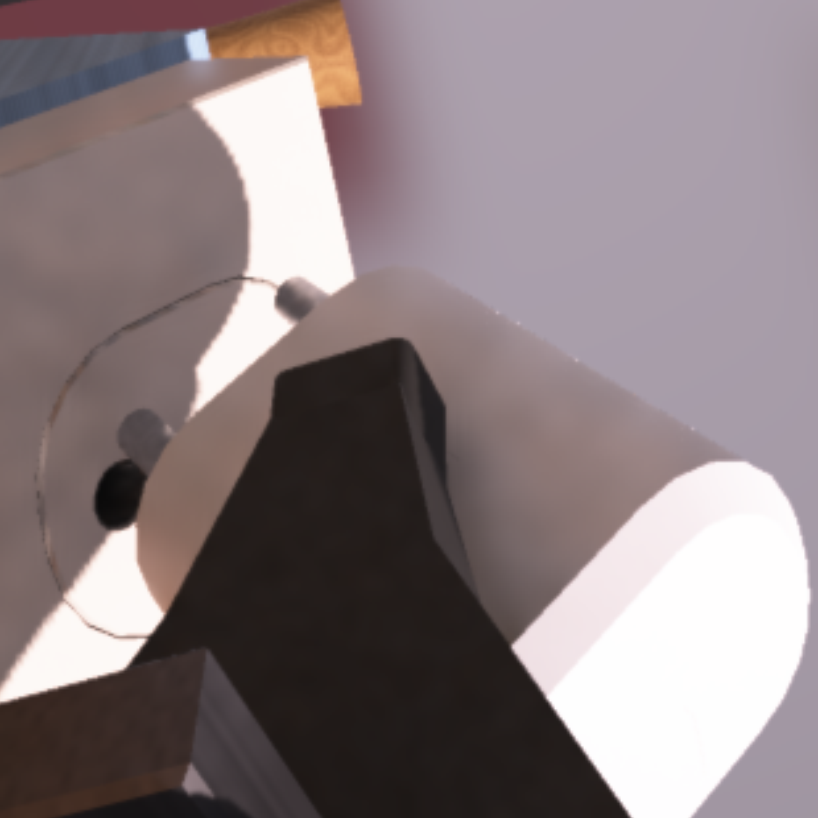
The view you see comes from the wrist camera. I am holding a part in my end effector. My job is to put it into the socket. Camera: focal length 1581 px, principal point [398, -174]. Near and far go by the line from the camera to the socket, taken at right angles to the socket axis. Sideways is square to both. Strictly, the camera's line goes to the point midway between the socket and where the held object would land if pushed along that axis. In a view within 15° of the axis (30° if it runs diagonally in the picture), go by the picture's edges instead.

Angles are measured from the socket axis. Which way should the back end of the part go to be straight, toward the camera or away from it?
Away from the camera, by 5°.
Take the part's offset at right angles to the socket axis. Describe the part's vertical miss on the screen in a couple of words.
Too far up
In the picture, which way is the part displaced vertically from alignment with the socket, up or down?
Up
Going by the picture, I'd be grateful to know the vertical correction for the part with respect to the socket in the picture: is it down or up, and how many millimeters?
Down, 8 mm
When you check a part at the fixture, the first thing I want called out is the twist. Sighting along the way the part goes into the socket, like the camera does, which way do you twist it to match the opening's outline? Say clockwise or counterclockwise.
clockwise
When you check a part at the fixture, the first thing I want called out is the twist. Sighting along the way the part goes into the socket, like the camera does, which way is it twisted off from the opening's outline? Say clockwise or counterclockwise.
counterclockwise
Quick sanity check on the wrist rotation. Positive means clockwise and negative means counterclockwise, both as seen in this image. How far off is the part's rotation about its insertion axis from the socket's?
-22°
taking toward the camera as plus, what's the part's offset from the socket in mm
+5 mm
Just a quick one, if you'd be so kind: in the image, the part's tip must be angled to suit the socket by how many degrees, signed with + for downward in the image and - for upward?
+17°
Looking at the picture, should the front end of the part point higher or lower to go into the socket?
lower
